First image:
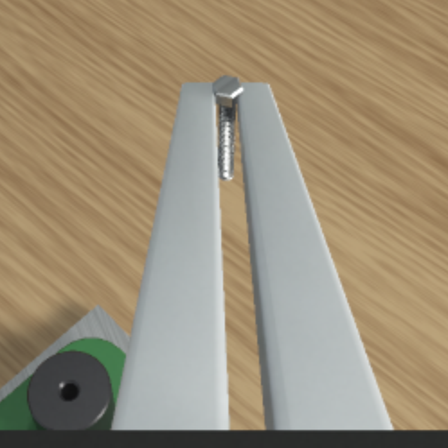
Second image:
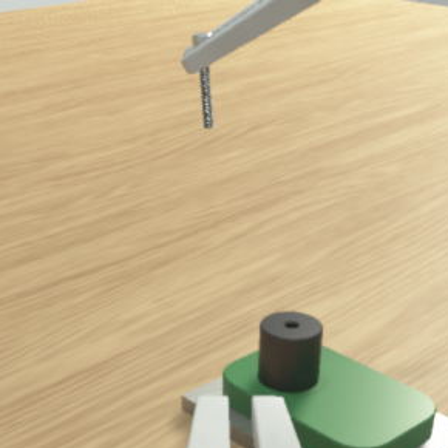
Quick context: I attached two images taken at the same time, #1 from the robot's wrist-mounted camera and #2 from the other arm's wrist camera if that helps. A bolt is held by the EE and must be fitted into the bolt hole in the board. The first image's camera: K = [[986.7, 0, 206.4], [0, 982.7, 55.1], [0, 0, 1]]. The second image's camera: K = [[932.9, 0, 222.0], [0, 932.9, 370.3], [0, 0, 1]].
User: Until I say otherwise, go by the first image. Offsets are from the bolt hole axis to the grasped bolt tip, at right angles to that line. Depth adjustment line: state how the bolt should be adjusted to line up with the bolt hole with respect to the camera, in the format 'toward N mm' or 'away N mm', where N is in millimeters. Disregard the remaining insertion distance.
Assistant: toward 20 mm
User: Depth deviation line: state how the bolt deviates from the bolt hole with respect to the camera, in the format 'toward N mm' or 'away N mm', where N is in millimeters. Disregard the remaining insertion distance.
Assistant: away 20 mm
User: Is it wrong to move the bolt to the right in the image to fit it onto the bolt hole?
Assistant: Yes
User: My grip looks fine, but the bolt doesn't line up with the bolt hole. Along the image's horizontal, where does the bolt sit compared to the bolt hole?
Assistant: To the right of it.
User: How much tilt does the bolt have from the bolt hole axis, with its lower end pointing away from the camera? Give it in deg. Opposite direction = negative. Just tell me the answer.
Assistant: -5
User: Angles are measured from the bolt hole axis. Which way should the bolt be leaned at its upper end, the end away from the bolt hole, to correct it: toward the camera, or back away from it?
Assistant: Toward the camera
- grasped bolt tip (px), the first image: (225,174)
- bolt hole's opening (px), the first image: (69,390)
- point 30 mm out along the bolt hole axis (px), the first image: (52,330)
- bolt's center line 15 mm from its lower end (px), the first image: (226,122)
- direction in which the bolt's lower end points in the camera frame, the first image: [0.00, 0.69, 0.72]
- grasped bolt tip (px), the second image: (208,127)
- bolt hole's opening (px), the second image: (291,324)
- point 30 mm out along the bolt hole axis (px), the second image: (298,219)
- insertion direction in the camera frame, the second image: [-0.02, 0.87, 0.50]
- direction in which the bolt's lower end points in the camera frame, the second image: [0.07, 0.86, 0.50]
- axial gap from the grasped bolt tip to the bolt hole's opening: 44 mm
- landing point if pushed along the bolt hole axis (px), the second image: (206,274)
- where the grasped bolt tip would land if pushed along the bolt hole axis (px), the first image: (221,281)
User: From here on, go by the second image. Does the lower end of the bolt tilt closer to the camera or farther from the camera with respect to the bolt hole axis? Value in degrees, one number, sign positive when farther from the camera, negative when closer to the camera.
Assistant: 1
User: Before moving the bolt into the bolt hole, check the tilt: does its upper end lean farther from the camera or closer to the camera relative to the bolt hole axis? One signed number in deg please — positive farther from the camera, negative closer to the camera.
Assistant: -1
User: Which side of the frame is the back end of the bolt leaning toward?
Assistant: Left
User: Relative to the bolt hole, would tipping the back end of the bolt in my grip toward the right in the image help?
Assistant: Yes
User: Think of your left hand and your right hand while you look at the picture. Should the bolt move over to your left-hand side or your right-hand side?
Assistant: It should move over to the right-hand side.
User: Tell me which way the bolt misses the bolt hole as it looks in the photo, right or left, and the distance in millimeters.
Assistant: Left, 25 millimeters
